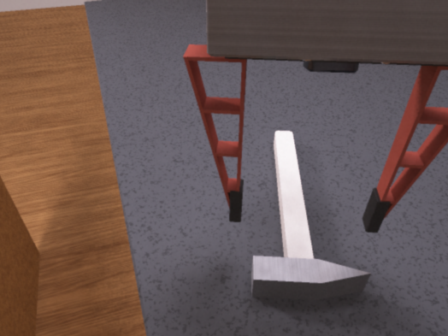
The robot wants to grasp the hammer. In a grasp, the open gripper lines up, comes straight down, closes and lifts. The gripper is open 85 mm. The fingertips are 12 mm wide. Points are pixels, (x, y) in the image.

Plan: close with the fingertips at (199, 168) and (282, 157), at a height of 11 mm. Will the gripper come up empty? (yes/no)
yes
